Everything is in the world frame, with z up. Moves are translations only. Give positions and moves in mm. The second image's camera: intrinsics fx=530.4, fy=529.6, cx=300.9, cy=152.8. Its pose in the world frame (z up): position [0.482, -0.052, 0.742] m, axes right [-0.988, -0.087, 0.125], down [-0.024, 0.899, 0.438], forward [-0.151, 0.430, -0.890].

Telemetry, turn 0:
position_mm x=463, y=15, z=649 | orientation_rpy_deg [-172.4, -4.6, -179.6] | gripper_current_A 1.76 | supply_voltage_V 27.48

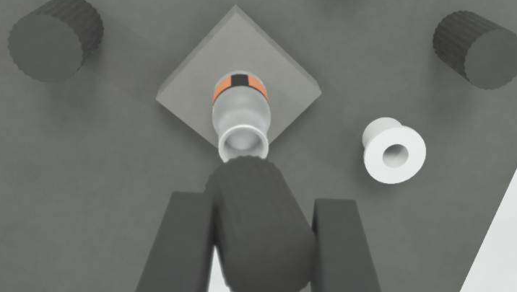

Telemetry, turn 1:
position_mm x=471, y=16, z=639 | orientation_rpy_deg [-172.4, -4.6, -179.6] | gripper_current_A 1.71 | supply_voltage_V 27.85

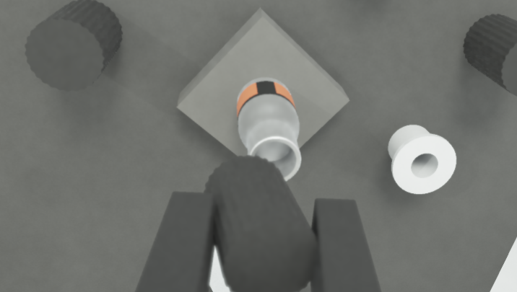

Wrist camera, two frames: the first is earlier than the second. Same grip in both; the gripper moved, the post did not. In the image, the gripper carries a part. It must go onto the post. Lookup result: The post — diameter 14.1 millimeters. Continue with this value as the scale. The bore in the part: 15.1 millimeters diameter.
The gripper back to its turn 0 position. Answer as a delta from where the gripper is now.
x=-8, y=-1, z=10

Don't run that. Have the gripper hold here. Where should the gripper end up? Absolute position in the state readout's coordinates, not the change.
x=471, y=16, z=639
